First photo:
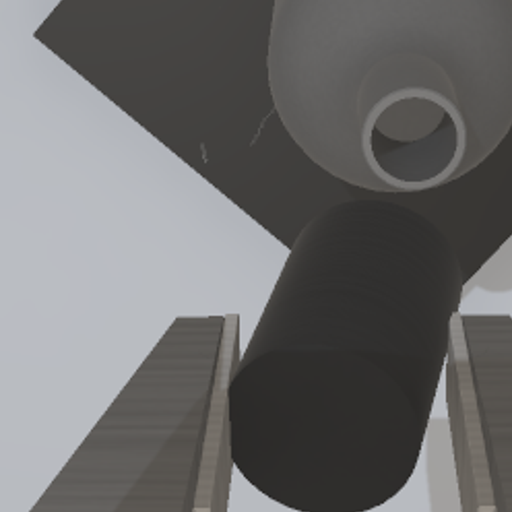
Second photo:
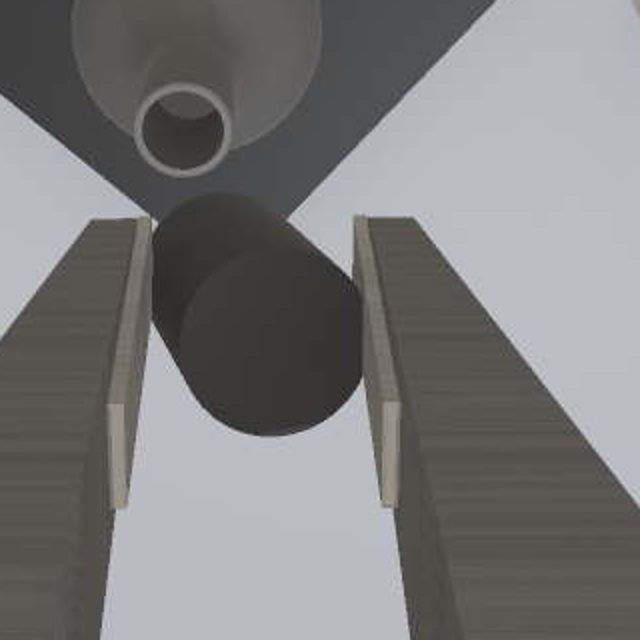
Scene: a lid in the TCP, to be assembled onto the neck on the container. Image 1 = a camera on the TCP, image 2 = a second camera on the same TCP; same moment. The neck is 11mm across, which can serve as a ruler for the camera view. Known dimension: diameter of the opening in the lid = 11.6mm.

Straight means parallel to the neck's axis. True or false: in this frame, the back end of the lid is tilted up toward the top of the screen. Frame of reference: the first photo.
False
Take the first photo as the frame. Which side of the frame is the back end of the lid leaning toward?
Left
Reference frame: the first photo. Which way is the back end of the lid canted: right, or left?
It's canted left.
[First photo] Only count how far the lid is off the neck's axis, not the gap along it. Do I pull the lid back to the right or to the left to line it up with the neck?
right
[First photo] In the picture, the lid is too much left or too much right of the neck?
Too much left
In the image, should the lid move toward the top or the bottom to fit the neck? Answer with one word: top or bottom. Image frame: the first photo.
top
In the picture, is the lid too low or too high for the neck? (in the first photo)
It's too low in the picture.
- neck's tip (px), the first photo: (414, 140)
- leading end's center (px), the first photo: (375, 277)
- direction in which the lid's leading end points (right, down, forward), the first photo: [0.19, -0.48, 0.86]
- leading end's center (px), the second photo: (221, 274)
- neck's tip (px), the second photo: (183, 130)
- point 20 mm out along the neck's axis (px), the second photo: (174, 195)
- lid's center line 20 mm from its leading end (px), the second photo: (267, 330)
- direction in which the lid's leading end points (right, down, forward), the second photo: [-0.18, -0.18, 0.97]
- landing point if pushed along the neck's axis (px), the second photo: (231, 120)
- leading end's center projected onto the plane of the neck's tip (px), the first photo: (363, 151)
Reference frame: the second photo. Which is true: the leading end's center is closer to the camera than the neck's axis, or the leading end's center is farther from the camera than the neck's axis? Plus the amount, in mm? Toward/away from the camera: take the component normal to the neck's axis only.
closer, 2 mm
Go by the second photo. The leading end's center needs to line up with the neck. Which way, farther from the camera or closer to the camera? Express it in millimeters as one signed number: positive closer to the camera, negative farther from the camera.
-2
